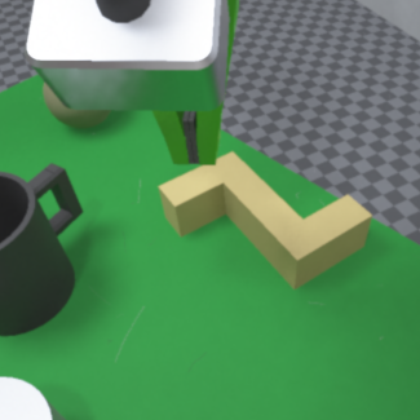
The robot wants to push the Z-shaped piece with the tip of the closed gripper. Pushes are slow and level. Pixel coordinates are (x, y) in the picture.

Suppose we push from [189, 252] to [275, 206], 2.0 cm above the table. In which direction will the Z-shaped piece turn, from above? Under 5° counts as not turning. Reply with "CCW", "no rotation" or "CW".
no rotation
